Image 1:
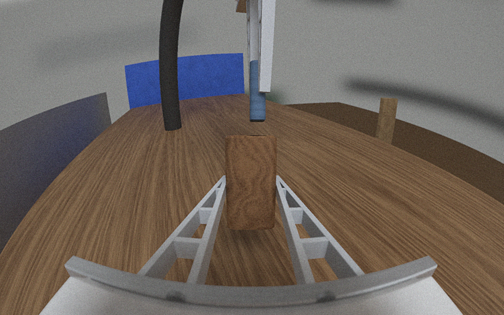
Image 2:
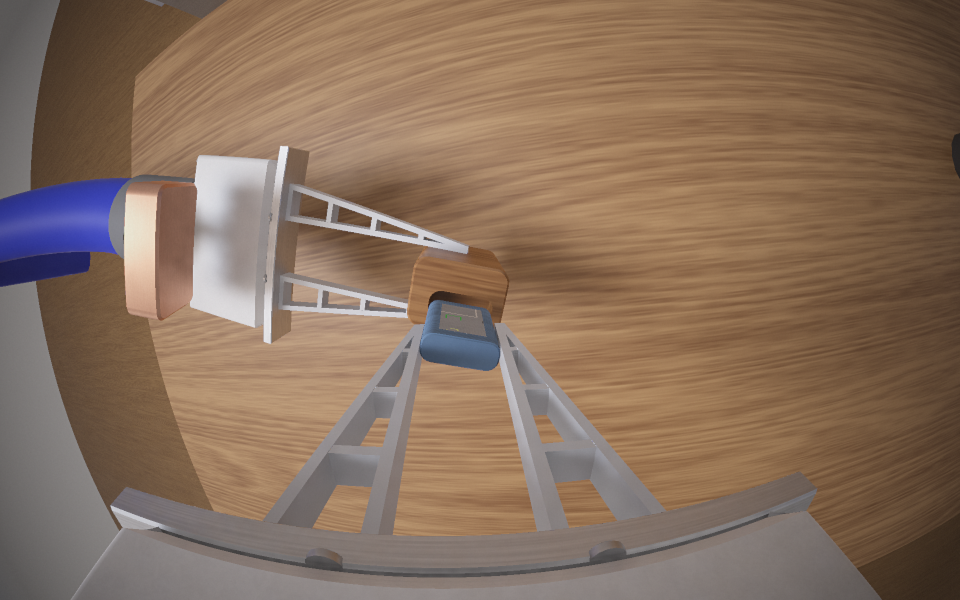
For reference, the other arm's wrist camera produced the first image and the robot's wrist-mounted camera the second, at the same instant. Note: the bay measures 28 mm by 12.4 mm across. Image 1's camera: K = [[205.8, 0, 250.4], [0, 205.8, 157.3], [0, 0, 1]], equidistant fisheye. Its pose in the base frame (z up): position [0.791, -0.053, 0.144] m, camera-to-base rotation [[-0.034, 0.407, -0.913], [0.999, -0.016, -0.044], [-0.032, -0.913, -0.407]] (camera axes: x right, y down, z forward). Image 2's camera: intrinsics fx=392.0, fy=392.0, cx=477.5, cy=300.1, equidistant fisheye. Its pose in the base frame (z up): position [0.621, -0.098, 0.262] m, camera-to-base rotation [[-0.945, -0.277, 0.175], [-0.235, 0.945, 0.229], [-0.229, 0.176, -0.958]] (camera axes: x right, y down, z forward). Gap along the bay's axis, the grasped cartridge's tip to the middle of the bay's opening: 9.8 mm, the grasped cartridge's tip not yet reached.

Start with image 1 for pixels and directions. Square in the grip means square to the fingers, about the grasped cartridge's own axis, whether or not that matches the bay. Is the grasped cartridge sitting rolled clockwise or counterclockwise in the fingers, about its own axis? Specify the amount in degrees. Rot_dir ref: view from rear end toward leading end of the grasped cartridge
clockwise, 11 degrees
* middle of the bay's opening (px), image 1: x=256, y=135
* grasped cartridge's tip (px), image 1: x=257, y=121
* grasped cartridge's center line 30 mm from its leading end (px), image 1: x=257, y=78
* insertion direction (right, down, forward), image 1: [0.00, 0.99, 0.12]
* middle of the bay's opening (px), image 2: x=460, y=308
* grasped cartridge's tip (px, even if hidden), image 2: x=459, y=315
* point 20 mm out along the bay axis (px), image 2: x=460, y=323
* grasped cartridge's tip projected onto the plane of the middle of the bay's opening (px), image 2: x=459, y=308
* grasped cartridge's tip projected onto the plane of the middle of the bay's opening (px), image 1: x=257, y=135
